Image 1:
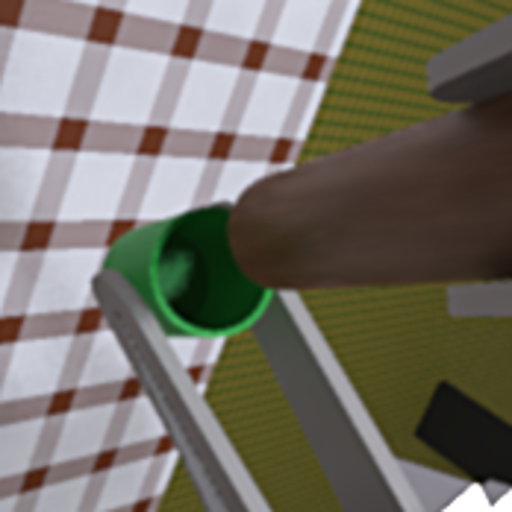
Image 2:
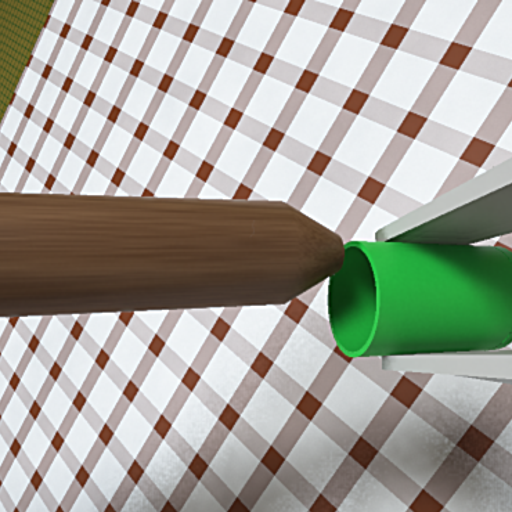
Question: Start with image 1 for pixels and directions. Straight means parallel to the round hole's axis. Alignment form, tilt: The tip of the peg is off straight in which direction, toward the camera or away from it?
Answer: The tip is off straight by 1.8° away from the camera.
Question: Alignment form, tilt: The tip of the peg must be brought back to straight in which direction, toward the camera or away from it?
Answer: The tip must be brought back 1.8° toward the camera.
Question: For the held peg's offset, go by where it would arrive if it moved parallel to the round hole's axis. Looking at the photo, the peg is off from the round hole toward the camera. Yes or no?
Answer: No
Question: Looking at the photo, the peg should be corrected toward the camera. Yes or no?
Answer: Yes
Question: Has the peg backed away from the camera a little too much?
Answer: Yes
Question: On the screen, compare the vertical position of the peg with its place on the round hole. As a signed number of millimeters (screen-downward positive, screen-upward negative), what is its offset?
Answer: -5 mm
